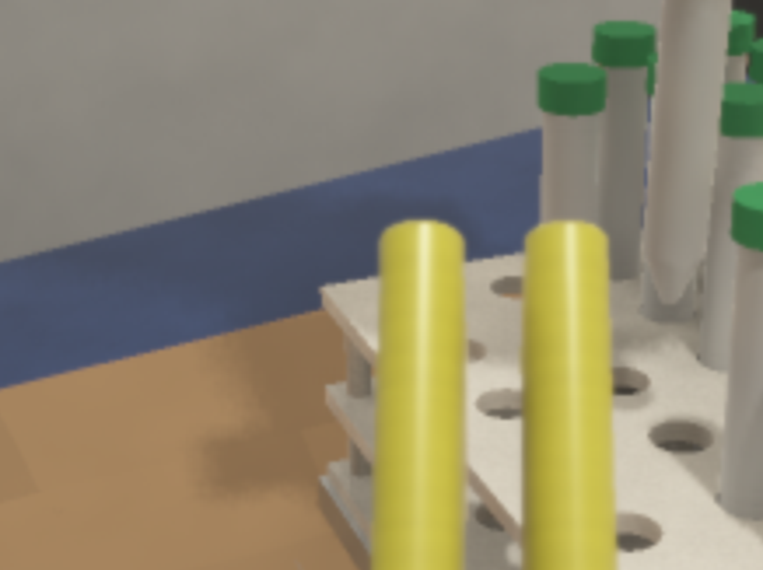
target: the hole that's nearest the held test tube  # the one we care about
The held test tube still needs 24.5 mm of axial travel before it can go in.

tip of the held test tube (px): (669,301)
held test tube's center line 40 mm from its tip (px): (691,58)
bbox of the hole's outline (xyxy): [648, 421, 714, 453]
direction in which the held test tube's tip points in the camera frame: [-0.04, 0.91, 0.42]
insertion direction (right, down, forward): [-0.01, 0.92, 0.40]
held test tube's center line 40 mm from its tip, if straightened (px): (682,56)
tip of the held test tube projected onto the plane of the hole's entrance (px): (661,436)
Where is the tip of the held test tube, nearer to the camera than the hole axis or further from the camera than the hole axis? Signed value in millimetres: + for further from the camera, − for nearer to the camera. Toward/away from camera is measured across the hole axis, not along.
0
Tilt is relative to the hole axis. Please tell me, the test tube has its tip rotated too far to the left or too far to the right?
Too far to the left.
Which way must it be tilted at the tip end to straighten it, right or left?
right
